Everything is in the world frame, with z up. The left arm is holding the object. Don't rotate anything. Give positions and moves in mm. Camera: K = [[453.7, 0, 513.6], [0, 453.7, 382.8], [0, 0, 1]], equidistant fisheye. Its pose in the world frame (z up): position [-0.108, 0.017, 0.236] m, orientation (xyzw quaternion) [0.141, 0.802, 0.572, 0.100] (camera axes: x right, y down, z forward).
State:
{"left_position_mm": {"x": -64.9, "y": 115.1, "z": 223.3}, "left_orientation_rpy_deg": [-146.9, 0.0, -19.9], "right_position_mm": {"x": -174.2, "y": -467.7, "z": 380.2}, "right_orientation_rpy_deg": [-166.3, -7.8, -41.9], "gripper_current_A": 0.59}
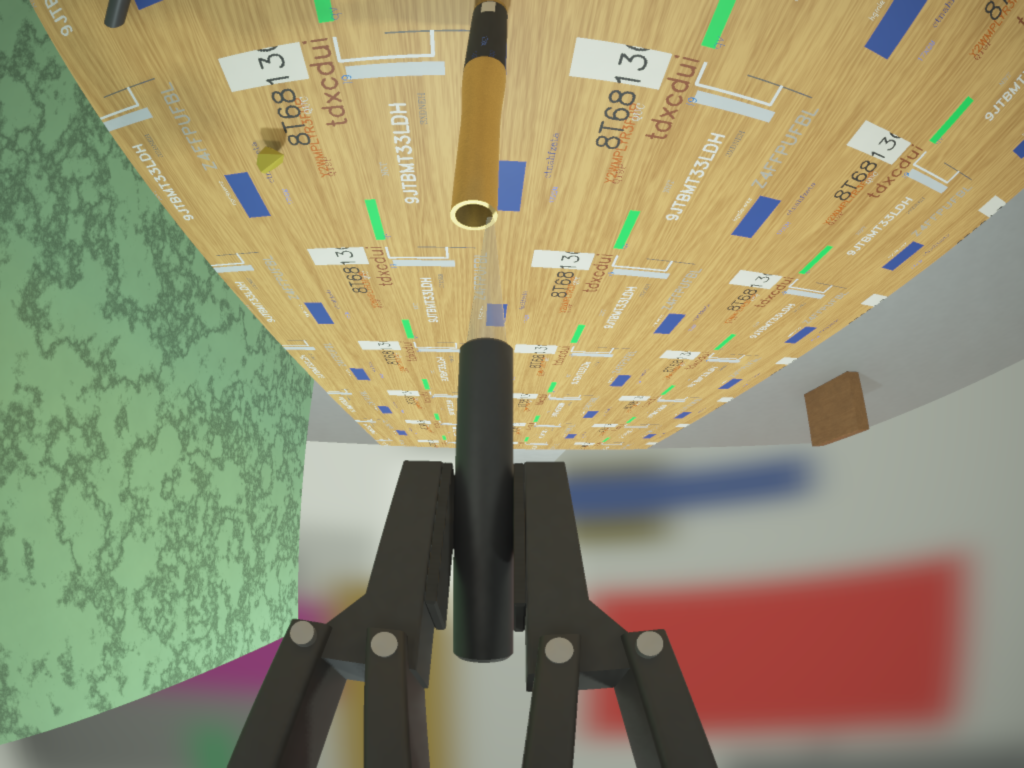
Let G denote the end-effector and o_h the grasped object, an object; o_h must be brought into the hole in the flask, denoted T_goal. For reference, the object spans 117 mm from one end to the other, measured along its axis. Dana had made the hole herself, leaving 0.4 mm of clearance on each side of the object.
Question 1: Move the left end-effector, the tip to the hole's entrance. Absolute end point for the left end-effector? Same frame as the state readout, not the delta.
{"x": -60.1, "y": 113.6, "z": 221.7}
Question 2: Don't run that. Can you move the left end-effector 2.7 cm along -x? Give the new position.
{"x": -91.9, "y": 115.1, "z": 223.3}
